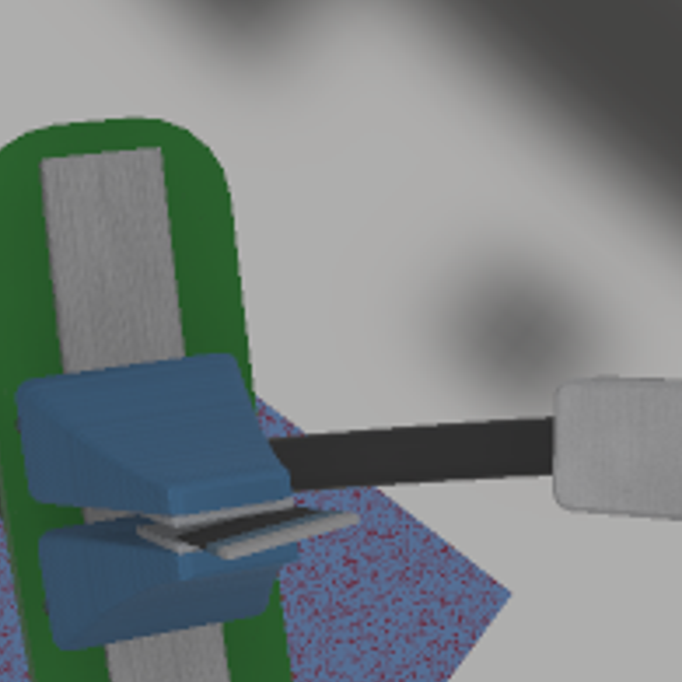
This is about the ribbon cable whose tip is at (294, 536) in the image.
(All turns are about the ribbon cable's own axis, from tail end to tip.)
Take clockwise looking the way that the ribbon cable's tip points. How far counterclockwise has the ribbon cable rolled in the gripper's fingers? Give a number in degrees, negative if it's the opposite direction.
-6

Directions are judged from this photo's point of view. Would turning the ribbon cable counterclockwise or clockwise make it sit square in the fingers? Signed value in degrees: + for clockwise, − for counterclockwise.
6

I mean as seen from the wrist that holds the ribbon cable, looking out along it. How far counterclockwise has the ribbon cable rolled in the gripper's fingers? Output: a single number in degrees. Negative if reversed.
-6

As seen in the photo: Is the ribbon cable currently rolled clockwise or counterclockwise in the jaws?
counterclockwise
